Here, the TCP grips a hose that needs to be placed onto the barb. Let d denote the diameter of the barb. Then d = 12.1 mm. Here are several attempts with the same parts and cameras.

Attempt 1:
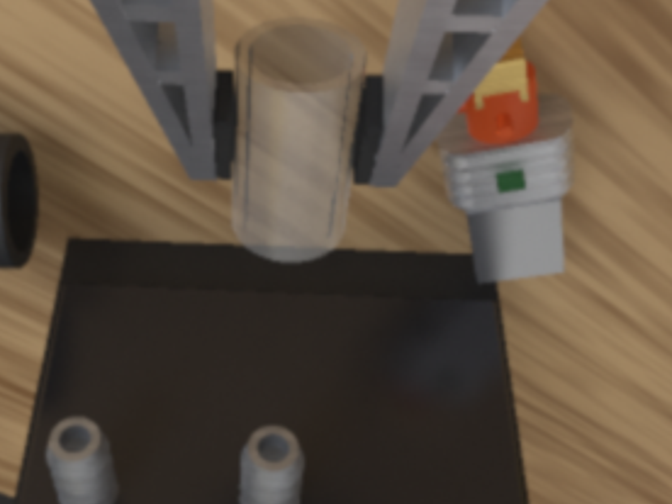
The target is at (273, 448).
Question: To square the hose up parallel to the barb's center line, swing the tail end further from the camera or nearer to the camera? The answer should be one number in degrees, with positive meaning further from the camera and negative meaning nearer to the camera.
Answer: -5
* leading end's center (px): (288, 223)

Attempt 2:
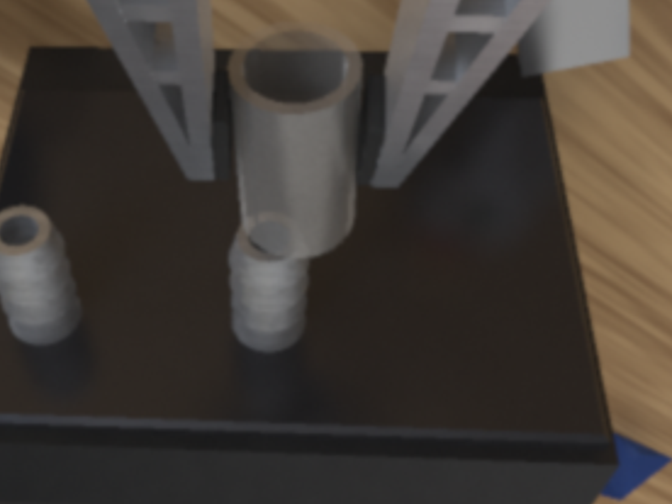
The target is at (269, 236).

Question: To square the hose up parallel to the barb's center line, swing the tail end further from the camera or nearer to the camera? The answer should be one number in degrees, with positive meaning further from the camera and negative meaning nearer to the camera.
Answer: +1
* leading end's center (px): (297, 214)

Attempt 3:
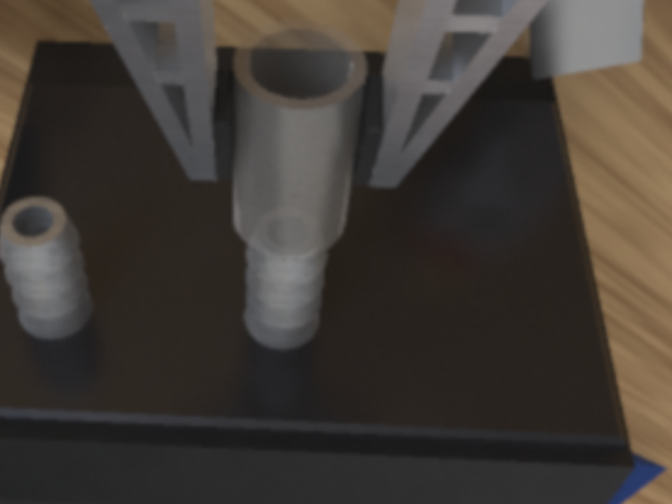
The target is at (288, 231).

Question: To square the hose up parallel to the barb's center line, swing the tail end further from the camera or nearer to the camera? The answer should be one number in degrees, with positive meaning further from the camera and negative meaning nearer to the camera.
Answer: 0
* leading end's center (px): (289, 216)

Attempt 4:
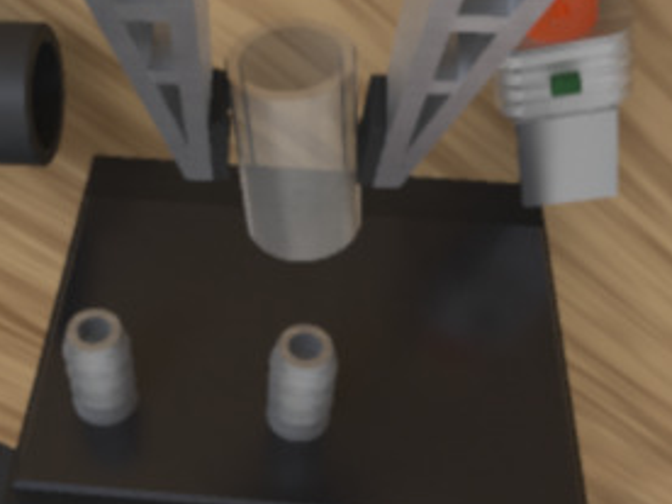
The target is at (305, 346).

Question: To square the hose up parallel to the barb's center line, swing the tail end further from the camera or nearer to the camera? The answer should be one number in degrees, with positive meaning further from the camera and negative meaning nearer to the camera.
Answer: 0
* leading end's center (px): (304, 220)

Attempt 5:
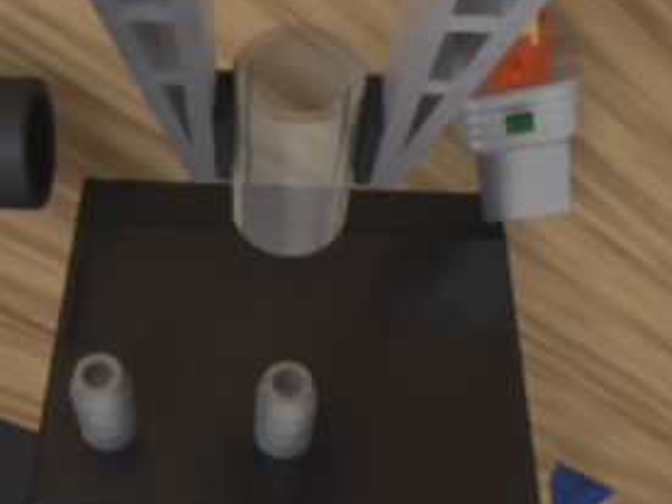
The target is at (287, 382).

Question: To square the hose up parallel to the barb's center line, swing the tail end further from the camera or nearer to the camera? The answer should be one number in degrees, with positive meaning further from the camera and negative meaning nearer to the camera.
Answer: +3
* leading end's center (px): (289, 210)

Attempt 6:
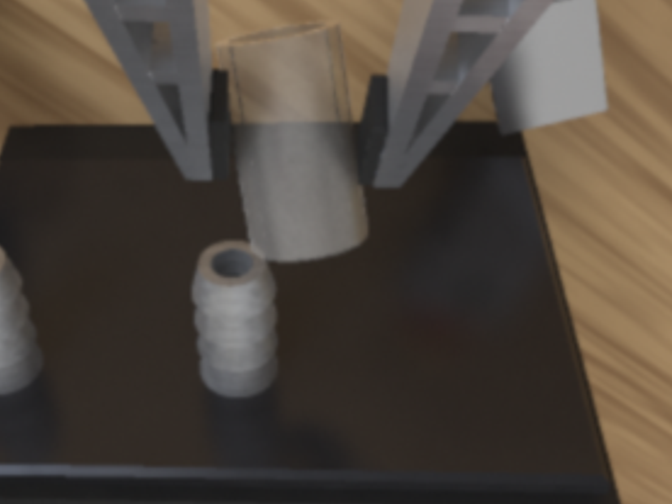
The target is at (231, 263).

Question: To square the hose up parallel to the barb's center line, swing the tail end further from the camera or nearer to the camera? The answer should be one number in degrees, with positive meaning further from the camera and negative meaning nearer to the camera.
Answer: -24
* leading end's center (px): (309, 241)

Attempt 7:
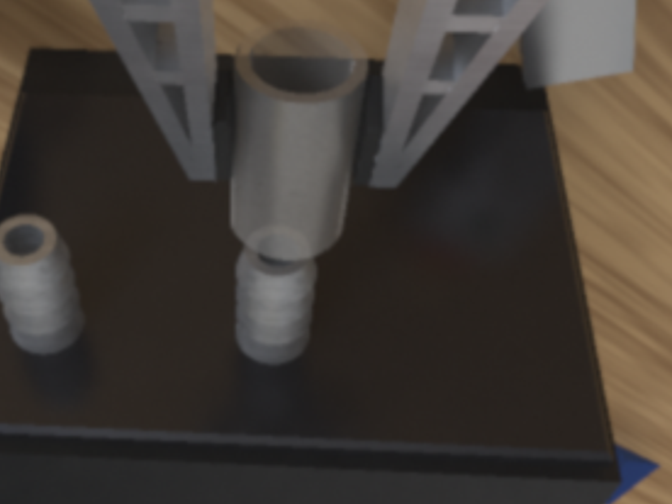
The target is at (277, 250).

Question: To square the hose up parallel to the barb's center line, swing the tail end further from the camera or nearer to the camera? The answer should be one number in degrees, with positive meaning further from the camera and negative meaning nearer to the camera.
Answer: -3
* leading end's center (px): (286, 218)

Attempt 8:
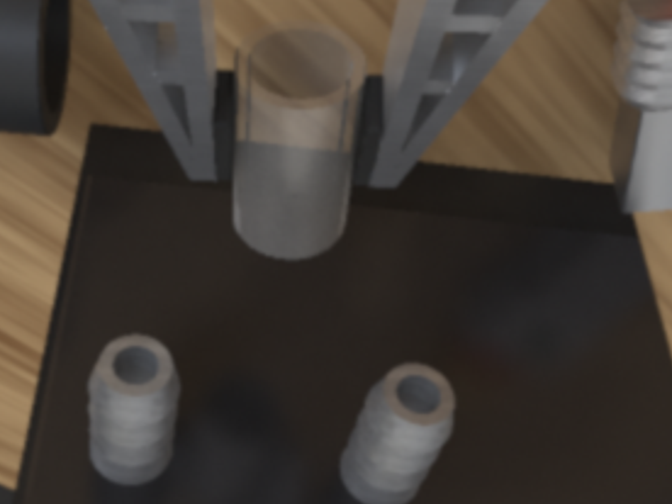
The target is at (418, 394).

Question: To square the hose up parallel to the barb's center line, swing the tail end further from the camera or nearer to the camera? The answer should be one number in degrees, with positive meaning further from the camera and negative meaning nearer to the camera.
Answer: +3
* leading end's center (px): (289, 216)
